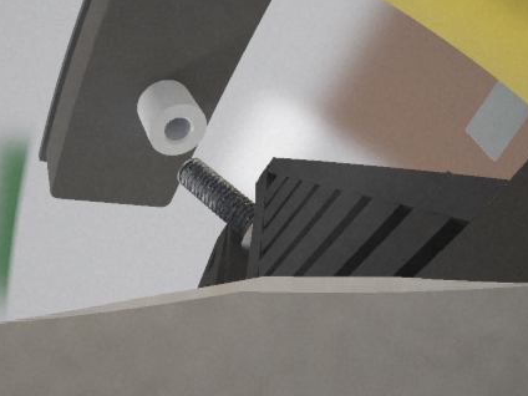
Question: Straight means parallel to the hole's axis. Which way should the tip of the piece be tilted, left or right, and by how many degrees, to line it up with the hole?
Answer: Right, 18 degrees
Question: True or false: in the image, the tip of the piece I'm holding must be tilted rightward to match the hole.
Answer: True
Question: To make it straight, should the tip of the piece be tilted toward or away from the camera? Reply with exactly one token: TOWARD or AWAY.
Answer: AWAY
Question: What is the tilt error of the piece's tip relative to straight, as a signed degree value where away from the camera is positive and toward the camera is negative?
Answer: -10°
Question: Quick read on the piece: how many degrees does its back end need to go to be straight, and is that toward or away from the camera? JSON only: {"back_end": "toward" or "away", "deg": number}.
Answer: {"back_end": "toward", "deg": 10}
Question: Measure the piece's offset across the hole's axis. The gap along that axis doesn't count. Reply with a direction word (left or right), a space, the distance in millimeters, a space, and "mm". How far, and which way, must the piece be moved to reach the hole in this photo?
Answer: right 2 mm
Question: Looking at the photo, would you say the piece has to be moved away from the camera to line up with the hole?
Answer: Yes
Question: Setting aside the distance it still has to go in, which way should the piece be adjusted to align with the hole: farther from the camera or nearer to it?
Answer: Farther
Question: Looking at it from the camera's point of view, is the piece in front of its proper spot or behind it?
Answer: front
